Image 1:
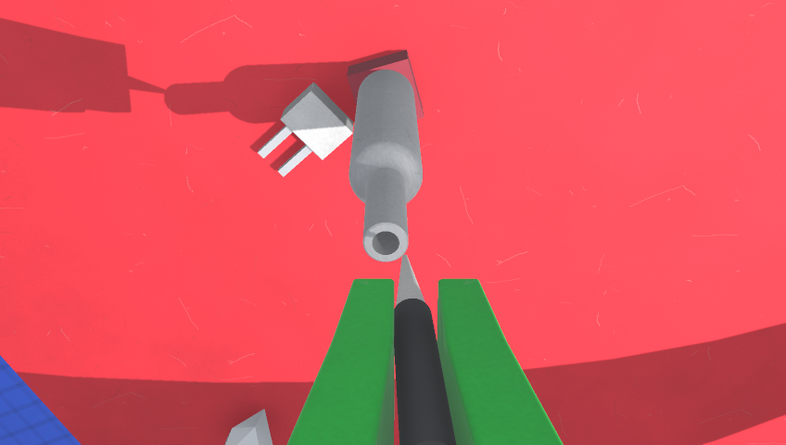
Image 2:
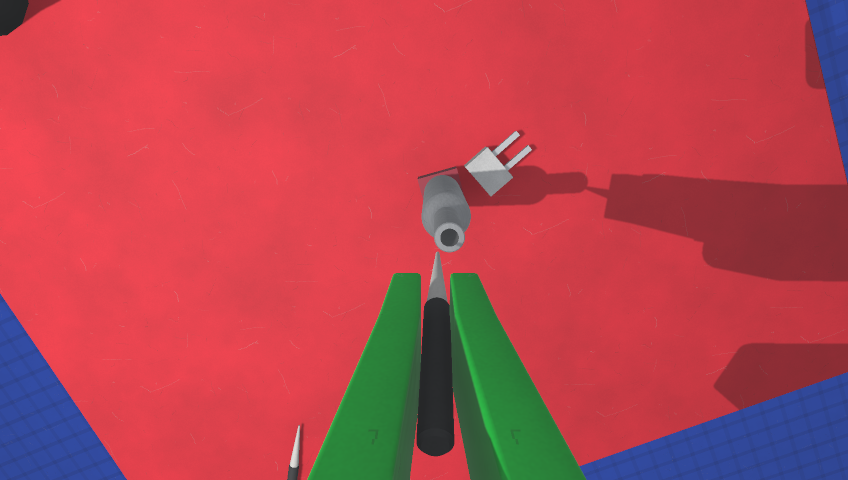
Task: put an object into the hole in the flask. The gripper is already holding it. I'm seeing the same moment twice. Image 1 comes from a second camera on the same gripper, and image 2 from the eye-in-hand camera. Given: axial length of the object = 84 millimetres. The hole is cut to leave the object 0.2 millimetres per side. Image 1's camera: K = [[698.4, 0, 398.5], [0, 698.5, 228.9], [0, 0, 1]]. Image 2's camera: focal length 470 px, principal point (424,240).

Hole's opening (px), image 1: (385,243)
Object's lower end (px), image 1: (404,256)
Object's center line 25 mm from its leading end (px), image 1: (409,296)
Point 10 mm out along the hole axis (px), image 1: (385,263)
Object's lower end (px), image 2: (437,253)
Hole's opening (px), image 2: (449,237)
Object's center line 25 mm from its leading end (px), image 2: (437,289)
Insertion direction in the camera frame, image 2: [0.02, -0.24, 0.97]
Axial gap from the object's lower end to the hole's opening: 11.9 mm
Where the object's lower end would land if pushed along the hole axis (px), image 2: (437,245)
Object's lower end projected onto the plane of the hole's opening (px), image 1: (403,233)

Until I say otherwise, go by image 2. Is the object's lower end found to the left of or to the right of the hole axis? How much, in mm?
4.7 mm left

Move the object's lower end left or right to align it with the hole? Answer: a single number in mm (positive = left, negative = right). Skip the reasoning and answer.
-4.7

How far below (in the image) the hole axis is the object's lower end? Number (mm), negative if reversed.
2.9

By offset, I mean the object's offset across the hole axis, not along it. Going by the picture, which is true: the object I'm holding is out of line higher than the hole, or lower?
lower

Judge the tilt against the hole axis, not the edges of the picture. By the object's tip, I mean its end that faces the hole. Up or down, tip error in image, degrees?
Up 12°

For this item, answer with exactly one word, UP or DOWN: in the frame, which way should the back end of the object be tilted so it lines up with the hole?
UP

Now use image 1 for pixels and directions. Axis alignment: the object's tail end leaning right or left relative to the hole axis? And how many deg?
1° right

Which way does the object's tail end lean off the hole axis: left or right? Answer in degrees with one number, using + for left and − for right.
-1
